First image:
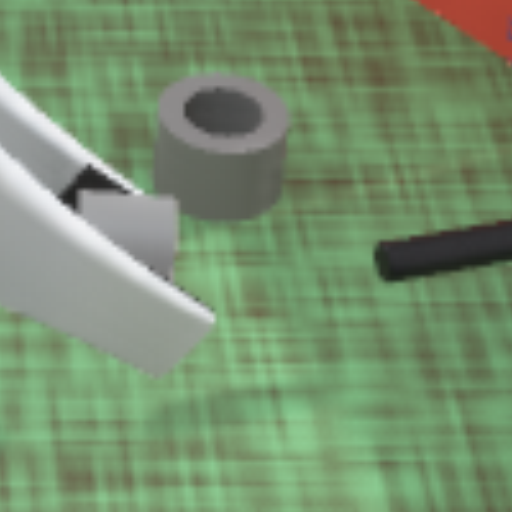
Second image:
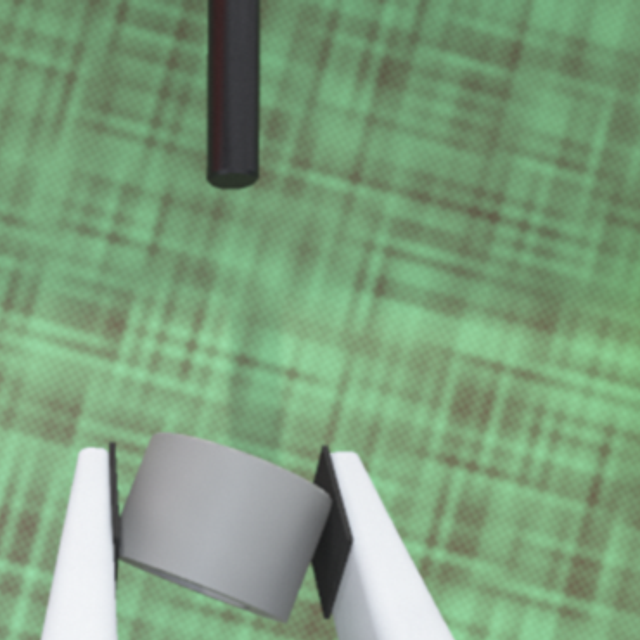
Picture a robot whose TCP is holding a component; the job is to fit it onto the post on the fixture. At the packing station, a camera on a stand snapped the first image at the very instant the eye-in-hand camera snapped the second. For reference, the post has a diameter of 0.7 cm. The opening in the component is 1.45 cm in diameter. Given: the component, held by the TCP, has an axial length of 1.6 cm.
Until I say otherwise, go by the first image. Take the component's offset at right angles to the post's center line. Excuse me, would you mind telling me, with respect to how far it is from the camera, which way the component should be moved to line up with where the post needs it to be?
Farther from the camera

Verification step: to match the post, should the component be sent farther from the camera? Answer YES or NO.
YES

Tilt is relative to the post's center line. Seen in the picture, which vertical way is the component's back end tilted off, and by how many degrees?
Up, 14°

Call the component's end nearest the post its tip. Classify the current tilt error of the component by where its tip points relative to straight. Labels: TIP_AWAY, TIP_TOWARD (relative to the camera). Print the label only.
TIP_TOWARD

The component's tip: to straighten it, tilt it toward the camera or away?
Away, by 15°.

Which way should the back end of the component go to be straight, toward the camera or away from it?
Toward the camera, by 15°.

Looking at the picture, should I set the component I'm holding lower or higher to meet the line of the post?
lower

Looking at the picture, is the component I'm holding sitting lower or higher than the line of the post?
higher

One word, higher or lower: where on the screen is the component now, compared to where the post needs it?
higher
